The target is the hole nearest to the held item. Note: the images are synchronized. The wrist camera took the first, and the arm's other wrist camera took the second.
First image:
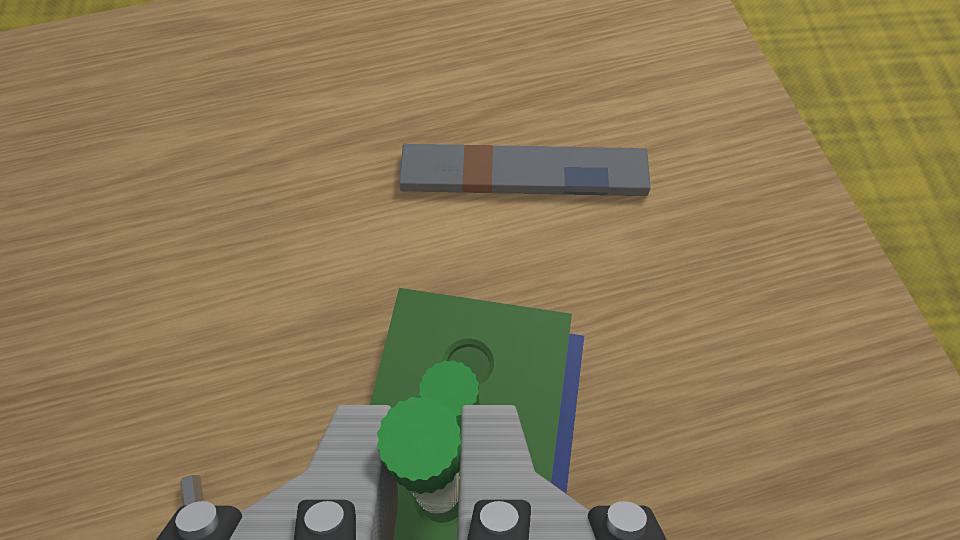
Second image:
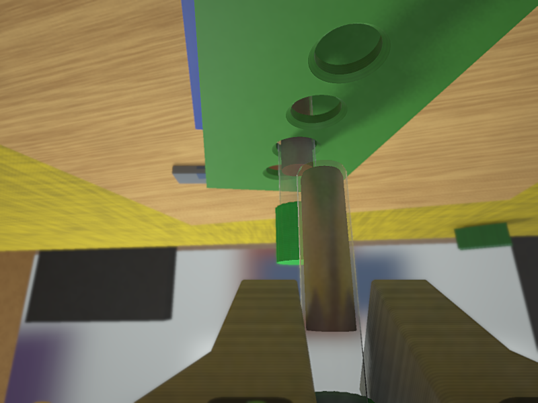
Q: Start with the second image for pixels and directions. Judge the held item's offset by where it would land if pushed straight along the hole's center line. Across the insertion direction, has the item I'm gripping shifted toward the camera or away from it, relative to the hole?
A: It has shifted toward the camera.
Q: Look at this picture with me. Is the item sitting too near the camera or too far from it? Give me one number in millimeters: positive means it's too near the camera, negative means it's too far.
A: +0.7 mm
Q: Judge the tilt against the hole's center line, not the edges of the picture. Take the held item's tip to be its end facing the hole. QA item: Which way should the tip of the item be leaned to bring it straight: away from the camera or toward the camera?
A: The tip should be leaned 2° toward the camera.
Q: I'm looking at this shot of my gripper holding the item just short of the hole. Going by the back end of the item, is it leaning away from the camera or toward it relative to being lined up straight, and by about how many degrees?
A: Toward the camera, 2°
